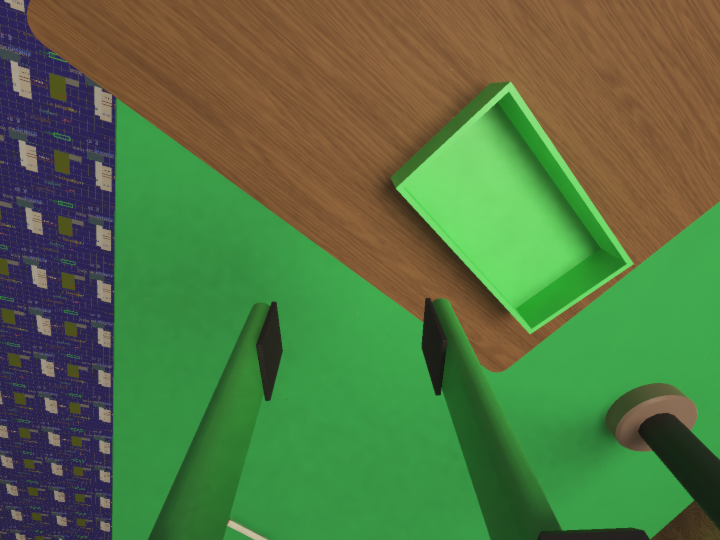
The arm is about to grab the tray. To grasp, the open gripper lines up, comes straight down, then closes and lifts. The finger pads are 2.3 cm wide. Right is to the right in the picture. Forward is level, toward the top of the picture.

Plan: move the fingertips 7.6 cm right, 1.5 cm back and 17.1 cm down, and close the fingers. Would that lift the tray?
Yes

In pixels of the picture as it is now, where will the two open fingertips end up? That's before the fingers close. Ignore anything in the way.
[407, 220] and [472, 219]
